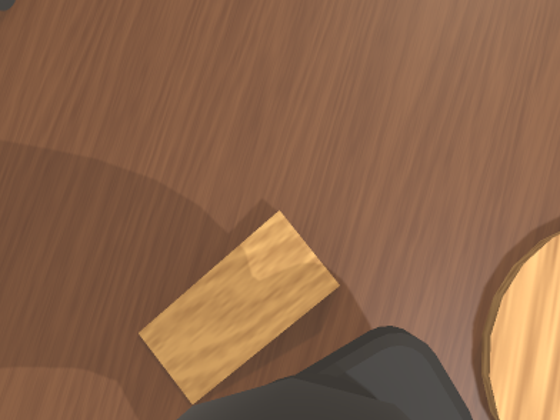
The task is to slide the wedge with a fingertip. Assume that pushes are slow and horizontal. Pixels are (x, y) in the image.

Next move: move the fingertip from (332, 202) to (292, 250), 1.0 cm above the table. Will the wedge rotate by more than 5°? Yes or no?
No
